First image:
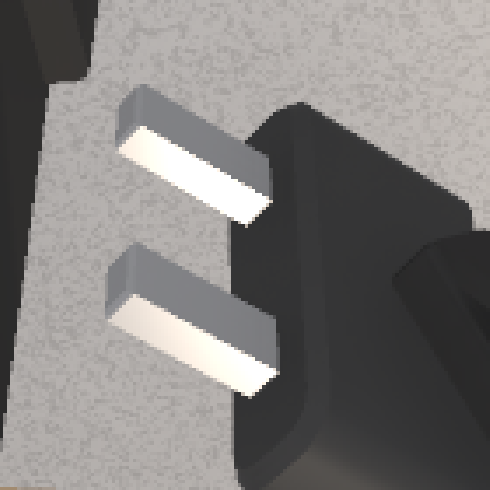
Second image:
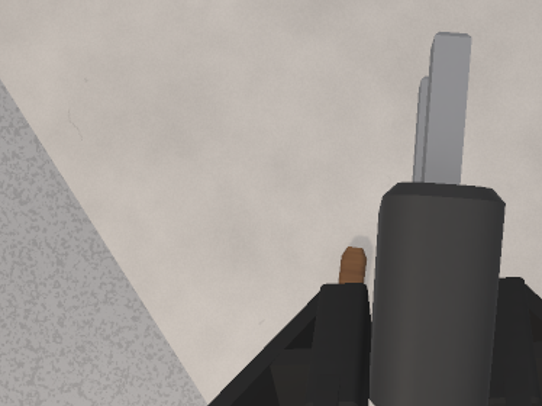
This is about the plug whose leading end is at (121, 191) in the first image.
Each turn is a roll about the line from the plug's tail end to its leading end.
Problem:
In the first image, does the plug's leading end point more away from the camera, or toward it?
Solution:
toward

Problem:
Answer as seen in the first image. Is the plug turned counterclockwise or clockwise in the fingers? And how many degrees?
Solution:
5° counterclockwise
